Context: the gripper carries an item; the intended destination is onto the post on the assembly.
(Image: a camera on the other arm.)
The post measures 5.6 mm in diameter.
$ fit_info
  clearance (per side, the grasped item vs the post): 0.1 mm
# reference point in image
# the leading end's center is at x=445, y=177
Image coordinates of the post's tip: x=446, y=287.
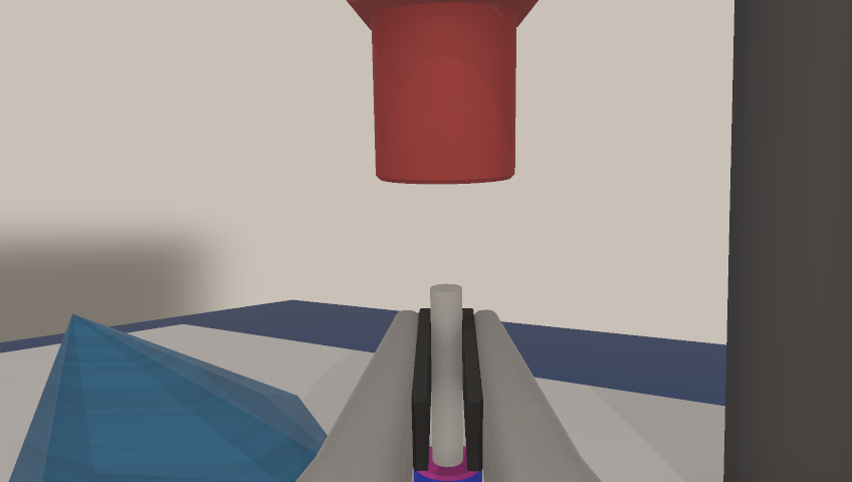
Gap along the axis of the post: 25 mm
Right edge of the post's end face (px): x=462, y=287
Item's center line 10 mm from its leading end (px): x=443, y=33
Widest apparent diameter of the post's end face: 32 px
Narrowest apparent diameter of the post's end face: 8 px
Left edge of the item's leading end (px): x=376, y=178
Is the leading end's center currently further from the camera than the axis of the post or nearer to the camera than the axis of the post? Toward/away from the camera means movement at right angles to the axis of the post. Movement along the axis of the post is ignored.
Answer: Nearer
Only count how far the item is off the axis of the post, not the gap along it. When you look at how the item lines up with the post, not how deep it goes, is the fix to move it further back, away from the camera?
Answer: Yes
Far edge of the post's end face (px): x=446, y=283
